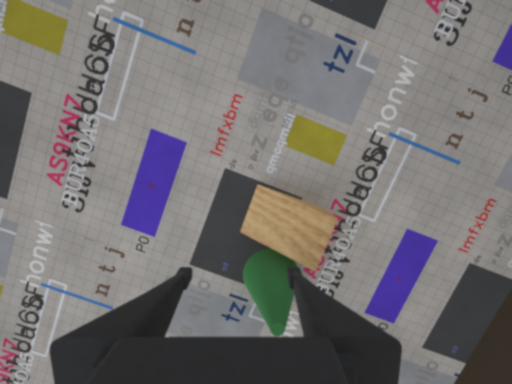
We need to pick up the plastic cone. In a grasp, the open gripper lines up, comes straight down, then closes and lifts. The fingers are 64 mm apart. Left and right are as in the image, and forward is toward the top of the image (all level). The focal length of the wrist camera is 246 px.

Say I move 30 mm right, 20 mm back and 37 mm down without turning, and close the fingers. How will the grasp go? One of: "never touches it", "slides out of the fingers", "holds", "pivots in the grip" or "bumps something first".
never touches it

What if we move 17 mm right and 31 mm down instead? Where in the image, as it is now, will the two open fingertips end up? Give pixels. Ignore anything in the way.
(223, 254) and (303, 253)

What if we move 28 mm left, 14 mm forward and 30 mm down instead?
(166, 237) and (247, 237)

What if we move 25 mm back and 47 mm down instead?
(206, 273) and (279, 273)

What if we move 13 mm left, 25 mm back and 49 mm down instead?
(193, 272) and (265, 272)

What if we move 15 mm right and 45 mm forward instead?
(212, 207) and (311, 207)

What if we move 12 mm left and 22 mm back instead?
(176, 303) and (268, 302)

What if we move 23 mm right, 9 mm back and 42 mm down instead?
(232, 258) and (307, 258)

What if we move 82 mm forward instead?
(187, 150) and (289, 150)
